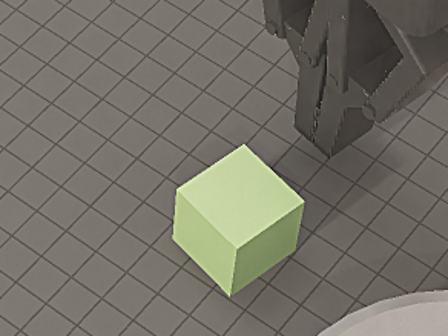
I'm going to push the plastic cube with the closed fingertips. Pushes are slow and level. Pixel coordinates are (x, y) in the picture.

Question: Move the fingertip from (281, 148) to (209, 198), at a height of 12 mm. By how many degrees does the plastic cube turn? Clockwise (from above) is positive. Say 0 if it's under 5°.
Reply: -33
